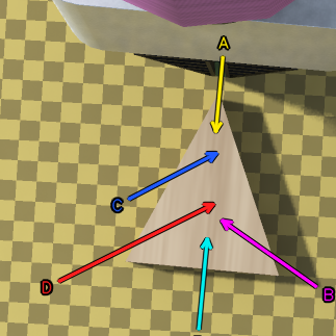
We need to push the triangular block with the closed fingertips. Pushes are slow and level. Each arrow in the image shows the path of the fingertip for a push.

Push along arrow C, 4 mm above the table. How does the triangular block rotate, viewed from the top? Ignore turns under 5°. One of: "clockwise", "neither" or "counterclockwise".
clockwise
